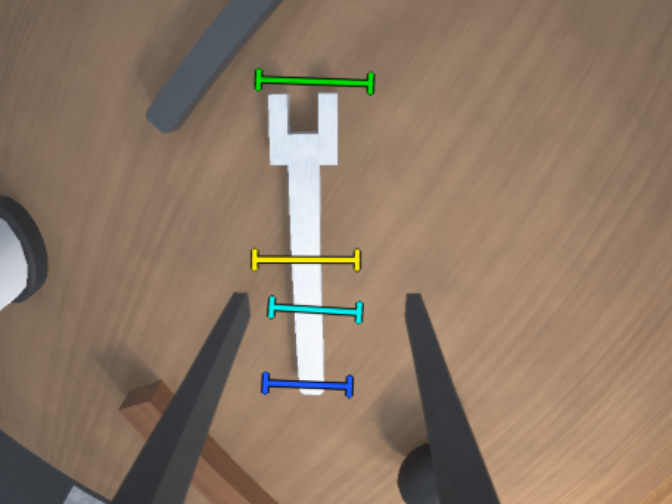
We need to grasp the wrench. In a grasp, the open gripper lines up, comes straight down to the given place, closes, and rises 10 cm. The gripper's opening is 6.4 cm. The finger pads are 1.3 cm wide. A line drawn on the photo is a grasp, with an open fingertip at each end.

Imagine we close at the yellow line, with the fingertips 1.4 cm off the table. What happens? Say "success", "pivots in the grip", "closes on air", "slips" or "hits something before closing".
closes on air
